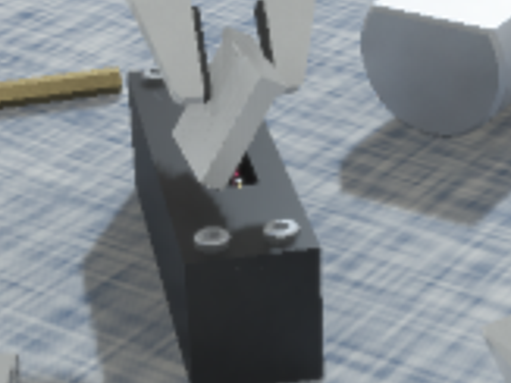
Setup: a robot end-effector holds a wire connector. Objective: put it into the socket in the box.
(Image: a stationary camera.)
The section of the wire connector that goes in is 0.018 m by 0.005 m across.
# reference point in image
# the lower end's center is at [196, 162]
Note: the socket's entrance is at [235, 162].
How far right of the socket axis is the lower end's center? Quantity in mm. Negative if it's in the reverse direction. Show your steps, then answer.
Lower end at [196, 162], socket at [235, 162]
Gap along the axis ≈ 3.8 mm
Pushed straight in, it lands at [197, 181]
Its miss has a component of 38.6 px left
Scale that way ≈ 5.62 px/mm
Offset = 38.6 / 5.62 = 6.9 mm
So: -6.9

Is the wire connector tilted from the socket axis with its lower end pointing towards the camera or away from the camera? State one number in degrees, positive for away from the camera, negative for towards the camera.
-4

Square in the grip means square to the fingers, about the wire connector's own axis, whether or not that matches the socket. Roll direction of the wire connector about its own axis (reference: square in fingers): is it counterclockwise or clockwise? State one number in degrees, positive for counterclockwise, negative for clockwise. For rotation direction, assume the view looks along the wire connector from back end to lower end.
9

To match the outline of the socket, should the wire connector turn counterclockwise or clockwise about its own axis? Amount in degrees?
9° clockwise

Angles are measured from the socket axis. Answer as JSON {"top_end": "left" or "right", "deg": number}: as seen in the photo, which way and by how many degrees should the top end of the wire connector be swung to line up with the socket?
{"top_end": "left", "deg": 30}

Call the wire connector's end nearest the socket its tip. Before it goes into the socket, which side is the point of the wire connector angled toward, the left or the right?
It's angled toward the left.

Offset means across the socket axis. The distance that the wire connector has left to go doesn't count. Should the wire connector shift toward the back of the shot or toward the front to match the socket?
Toward the back

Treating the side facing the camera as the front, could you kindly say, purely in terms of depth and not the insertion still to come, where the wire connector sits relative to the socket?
In front of it

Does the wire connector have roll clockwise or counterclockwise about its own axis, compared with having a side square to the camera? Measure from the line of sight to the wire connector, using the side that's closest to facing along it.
counterclockwise
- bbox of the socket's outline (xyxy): [211, 139, 260, 187]
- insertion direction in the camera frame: [0.00, 0.89, 0.46]
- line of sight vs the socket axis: 64°
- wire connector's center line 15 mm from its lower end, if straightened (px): [191, 84]
